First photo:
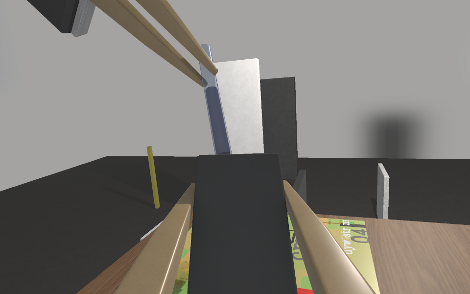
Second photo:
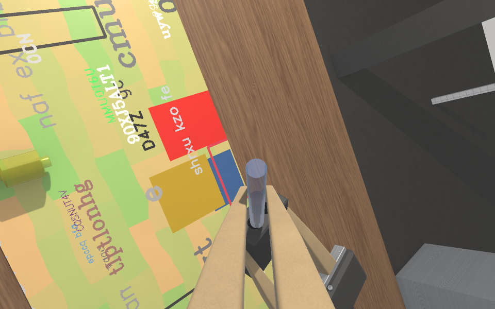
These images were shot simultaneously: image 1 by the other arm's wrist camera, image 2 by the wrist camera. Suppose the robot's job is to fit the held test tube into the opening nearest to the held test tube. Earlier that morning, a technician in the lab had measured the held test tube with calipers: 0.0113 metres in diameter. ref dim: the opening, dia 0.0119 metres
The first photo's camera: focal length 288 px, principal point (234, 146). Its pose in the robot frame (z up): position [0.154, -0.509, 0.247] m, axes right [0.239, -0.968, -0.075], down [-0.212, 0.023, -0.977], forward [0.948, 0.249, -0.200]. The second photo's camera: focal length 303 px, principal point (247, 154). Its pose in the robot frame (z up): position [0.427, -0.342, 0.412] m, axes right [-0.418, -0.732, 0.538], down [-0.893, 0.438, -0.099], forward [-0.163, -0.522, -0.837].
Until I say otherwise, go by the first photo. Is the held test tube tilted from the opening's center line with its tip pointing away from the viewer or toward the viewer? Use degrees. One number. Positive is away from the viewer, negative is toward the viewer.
+7
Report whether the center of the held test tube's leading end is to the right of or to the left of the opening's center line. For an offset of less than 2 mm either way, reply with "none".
none
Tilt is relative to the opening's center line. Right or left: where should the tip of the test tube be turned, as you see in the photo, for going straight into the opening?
left
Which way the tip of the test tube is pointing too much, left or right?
It points too much to the right.
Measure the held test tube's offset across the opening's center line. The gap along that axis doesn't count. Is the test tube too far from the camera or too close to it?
Too close to the camera, by 2.5 mm.
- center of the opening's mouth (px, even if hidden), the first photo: (223, 162)
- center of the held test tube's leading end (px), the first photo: (223, 155)
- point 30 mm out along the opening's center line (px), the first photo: (223, 128)
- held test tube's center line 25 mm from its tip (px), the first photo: (218, 124)
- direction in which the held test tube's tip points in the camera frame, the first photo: [0.18, 0.87, -0.47]
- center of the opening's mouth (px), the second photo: (254, 222)
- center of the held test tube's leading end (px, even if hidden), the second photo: (256, 221)
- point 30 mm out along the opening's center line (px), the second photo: (253, 203)
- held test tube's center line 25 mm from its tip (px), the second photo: (256, 212)
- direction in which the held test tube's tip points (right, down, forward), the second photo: [0.03, 0.47, 0.88]
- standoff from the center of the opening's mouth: 4.2 mm
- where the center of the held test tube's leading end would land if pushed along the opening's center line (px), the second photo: (257, 224)
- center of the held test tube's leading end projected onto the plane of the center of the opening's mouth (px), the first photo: (223, 160)
